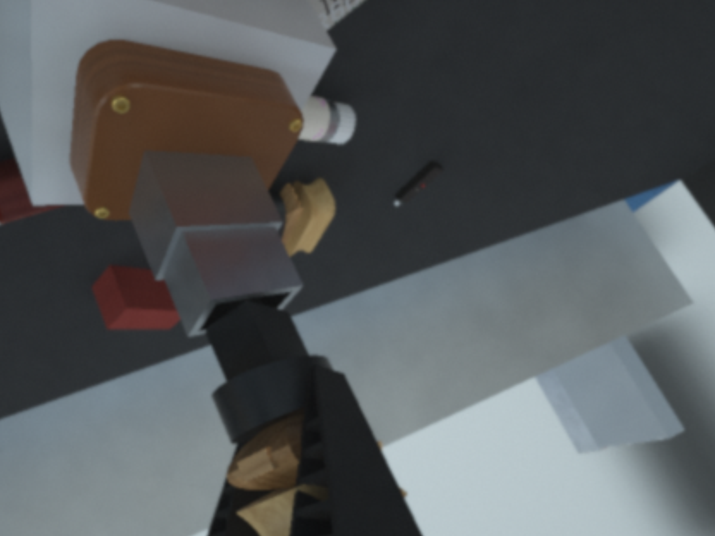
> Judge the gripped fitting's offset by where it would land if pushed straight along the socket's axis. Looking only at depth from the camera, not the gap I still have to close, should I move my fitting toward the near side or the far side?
Toward the near side.
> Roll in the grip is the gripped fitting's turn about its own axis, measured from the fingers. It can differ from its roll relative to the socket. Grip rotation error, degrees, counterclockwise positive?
-25.7°
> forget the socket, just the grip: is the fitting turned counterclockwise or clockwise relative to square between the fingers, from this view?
clockwise
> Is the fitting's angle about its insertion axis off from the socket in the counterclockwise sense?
No.
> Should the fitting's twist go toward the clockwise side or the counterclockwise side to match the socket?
counterclockwise
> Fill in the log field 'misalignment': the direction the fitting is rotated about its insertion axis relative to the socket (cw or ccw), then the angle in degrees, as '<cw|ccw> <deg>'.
cw 30.1
